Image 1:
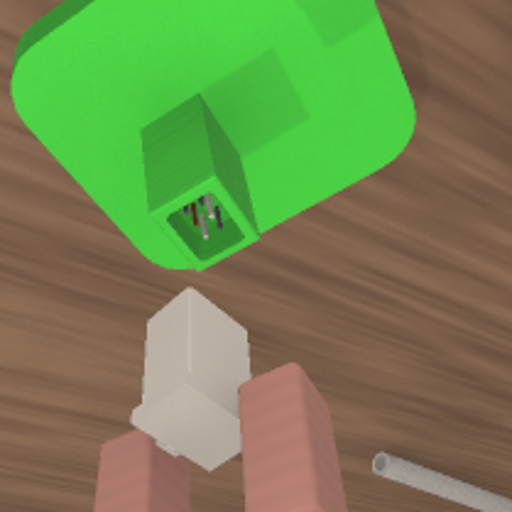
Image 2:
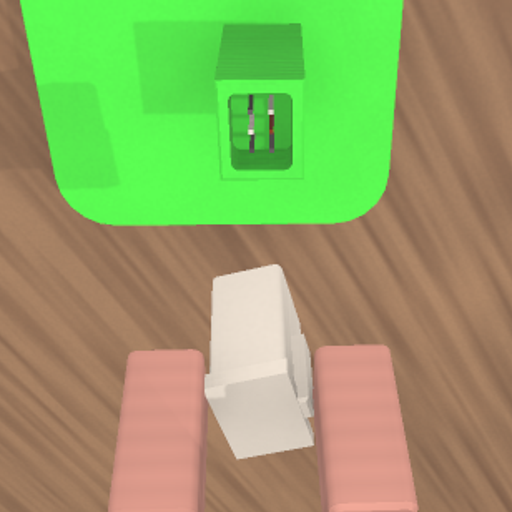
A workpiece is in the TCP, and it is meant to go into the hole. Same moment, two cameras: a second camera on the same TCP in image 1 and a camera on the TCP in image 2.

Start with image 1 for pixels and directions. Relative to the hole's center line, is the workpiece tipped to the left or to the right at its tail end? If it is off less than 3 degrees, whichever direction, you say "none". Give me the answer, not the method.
left
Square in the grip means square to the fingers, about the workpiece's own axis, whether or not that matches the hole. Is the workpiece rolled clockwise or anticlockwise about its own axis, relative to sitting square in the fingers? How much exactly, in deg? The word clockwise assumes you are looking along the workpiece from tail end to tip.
anticlockwise, 14 degrees
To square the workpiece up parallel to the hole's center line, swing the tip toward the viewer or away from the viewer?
toward
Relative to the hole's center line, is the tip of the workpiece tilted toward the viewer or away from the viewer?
away
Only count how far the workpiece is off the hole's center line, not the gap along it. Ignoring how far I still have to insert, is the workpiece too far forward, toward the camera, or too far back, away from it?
It's too far forward.
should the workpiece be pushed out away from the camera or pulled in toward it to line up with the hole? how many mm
pushed out away from the camera, 8.0 mm
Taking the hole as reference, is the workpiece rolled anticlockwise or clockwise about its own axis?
anticlockwise
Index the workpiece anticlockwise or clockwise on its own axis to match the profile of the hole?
clockwise
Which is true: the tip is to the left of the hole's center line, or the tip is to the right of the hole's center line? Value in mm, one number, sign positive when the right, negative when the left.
-3.5
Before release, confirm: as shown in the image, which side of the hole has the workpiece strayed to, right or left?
Left
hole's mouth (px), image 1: (206, 228)
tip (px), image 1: (197, 326)
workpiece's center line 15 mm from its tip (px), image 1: (198, 408)
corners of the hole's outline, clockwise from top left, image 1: (164, 217), (211, 189), (246, 238), (201, 263)
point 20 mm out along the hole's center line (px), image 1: (220, 311)
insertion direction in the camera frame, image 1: [-0.13, -0.78, 0.61]
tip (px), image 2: (257, 302)
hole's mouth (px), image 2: (260, 133)
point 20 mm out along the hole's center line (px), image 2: (258, 198)
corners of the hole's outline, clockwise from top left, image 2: (227, 93), (292, 93), (292, 169), (231, 170)
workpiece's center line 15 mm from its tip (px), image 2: (259, 394)
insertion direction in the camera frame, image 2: [0.00, -0.63, 0.78]
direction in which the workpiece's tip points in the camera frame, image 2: [-0.03, -0.72, 0.69]
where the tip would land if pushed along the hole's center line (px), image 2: (261, 187)
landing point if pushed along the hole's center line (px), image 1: (178, 190)
